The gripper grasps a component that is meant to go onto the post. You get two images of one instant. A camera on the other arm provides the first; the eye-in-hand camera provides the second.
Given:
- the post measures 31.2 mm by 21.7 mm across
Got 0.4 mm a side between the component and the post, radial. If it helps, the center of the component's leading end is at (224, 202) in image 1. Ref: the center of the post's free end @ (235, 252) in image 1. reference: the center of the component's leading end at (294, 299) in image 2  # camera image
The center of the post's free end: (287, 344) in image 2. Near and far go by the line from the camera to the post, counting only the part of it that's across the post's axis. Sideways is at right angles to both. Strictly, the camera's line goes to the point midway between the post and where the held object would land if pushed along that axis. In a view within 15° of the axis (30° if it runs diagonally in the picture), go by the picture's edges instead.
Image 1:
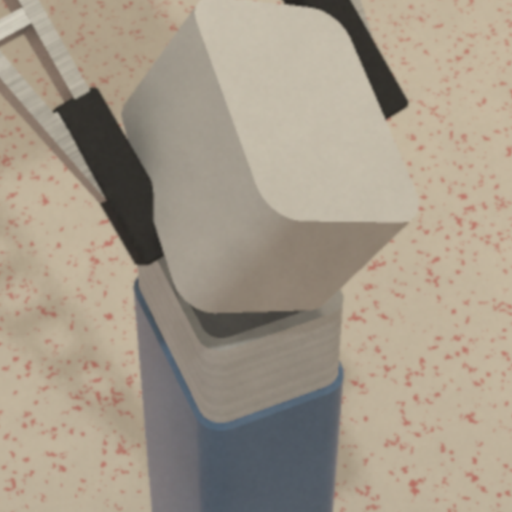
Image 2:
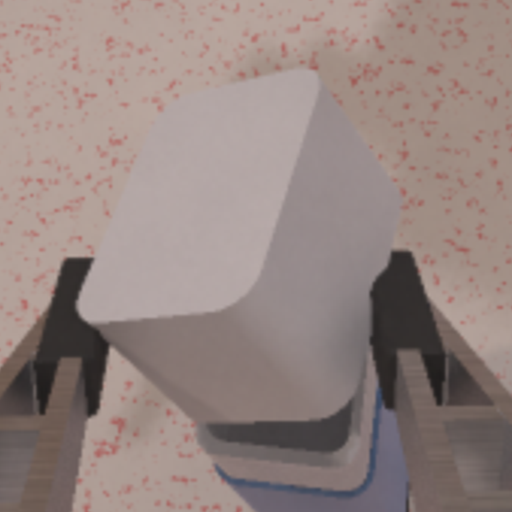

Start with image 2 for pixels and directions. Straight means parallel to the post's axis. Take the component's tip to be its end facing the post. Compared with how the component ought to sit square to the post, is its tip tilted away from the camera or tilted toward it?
Toward it

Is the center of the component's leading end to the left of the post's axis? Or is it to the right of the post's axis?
Right

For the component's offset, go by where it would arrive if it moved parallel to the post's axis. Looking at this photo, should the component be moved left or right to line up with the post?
It should be moved left.

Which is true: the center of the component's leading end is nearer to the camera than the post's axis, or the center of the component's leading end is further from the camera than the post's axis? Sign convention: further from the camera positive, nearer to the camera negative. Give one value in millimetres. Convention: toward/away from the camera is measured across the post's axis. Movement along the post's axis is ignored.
+0.5

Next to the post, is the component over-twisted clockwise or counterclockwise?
clockwise

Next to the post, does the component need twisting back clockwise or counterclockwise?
counterclockwise

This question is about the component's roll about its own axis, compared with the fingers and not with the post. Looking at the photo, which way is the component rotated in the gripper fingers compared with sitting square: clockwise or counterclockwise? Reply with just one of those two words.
clockwise

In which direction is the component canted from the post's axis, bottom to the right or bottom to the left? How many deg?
Right, 13°
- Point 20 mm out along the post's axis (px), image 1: (234, 152)
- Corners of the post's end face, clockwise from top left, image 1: (126, 201), (260, 161), (351, 306), (206, 356)
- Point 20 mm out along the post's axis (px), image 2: (265, 295)
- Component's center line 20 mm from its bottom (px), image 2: (208, 200)
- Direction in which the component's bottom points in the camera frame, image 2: [0.51, 0.62, 0.59]
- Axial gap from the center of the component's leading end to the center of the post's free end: 13.3 mm
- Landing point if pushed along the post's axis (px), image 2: (307, 332)
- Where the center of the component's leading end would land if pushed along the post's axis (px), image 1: (225, 267)

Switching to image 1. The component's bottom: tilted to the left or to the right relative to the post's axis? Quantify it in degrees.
Left, 29°

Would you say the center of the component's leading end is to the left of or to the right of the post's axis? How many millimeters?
Left, 1.5 mm

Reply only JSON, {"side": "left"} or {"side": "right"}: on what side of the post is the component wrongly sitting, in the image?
{"side": "left"}
